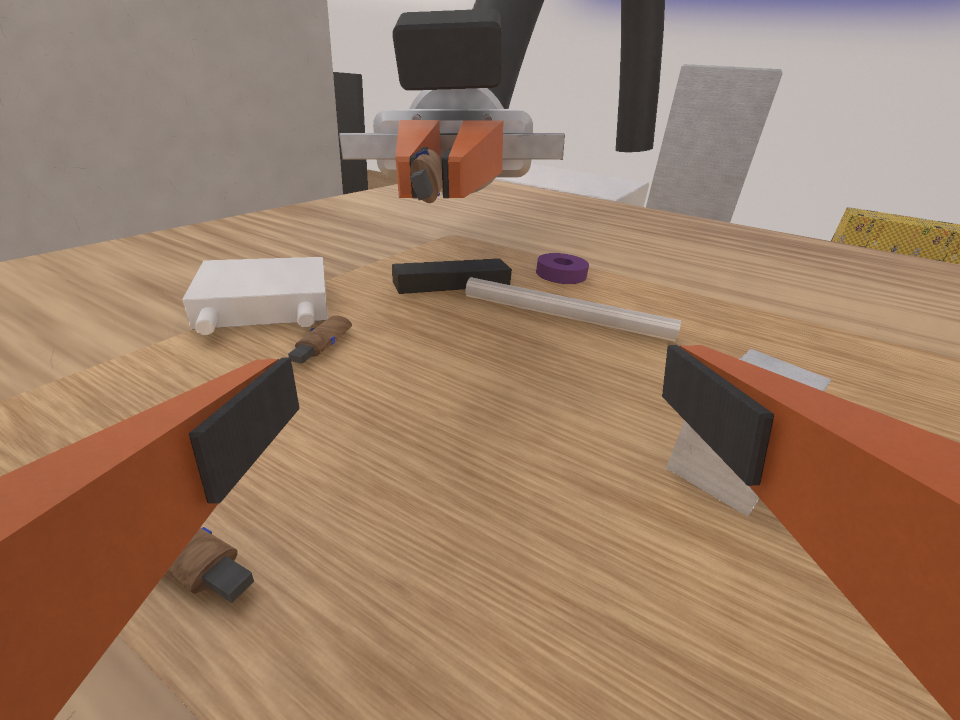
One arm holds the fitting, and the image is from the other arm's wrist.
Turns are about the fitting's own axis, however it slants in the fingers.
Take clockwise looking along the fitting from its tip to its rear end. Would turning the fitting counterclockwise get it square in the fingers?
No
